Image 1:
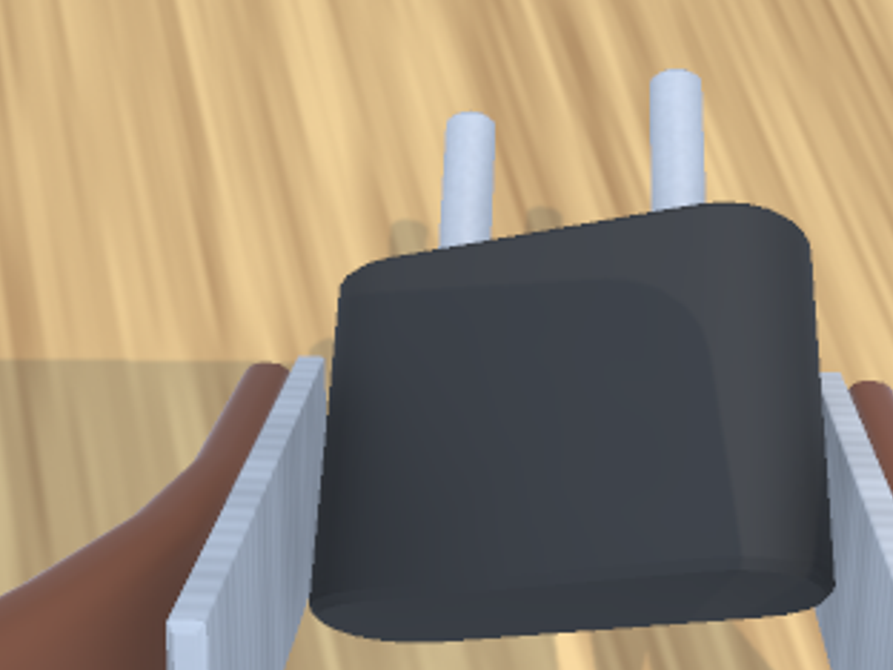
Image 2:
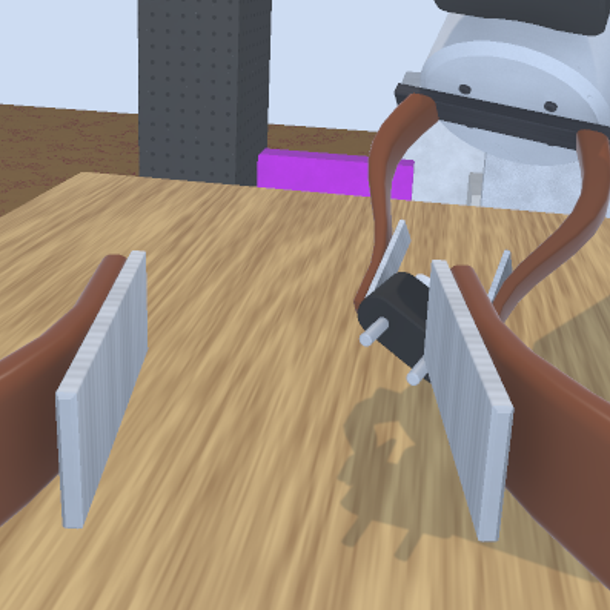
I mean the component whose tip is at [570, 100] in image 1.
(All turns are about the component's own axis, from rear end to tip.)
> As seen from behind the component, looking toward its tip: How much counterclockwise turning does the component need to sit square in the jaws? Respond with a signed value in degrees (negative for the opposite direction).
-22
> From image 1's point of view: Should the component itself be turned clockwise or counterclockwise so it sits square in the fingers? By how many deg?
22° clockwise
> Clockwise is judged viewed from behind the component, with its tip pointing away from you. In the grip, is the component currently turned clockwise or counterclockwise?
counterclockwise
